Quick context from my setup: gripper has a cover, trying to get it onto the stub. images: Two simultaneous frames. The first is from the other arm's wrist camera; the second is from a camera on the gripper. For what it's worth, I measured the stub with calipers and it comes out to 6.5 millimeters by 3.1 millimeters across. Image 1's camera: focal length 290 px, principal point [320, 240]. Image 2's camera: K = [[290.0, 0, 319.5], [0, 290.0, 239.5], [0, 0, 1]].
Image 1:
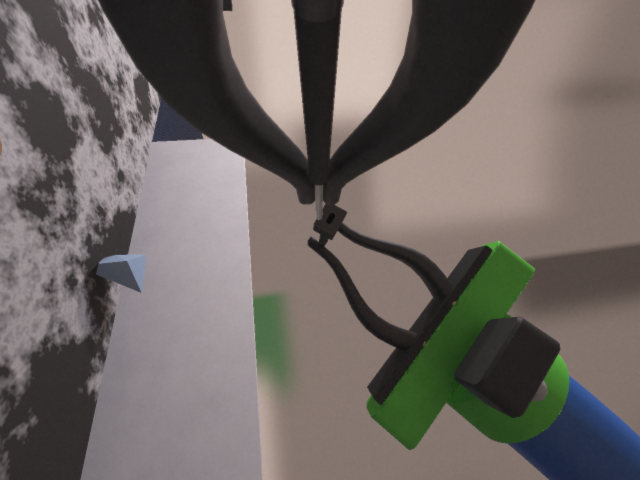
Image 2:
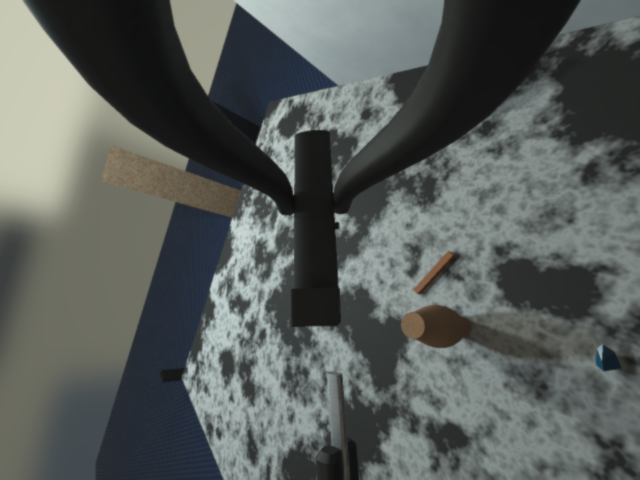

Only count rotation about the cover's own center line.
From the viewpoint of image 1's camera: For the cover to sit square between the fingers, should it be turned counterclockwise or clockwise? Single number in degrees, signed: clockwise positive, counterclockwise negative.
10

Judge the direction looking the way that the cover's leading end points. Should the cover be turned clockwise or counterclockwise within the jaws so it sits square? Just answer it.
Counterclockwise
